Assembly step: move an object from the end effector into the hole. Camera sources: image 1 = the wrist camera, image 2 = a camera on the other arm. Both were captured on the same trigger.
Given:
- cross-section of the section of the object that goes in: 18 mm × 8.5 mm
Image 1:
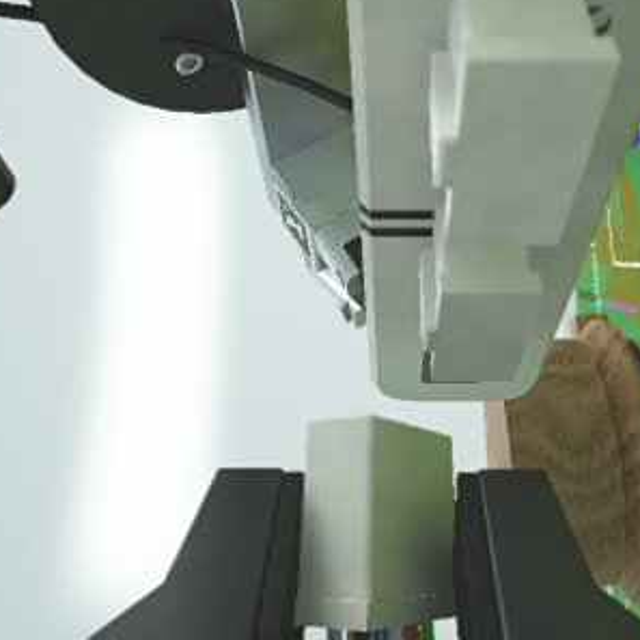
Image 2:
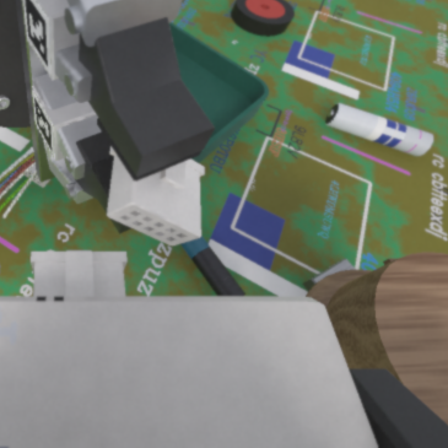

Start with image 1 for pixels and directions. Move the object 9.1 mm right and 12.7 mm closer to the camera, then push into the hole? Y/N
No. That move goes the wrong way. Swing the object's tail end 10.4° closer to the camera, pivoting on its leading end. Turn it 31.5° clockwise, as seen from its tail end. Move the object 9.1 mm right and 12.7 mm farther from the camera. Then slide it straight in.
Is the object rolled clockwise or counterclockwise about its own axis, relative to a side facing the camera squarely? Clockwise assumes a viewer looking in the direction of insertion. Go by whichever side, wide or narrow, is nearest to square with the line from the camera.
Counterclockwise
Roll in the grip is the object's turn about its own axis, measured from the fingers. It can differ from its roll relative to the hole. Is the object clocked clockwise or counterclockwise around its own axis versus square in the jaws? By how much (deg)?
Counterclockwise, 31.5°
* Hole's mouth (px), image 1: [454, 357]
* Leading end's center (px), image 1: [384, 428]
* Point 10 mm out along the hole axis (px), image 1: [460, 432]
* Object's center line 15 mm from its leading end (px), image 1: [383, 592]
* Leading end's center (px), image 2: [153, 226]
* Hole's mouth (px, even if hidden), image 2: [215, 310]
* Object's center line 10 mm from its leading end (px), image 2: [156, 183]
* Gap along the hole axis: 13.6 mm
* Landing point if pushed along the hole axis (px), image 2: [164, 297]
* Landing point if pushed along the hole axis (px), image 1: [384, 316]
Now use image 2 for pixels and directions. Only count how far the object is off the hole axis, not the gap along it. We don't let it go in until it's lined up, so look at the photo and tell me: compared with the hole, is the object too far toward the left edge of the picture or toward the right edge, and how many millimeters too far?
Toward the left edge, 8.7 mm
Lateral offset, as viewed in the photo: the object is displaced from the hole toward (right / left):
Left
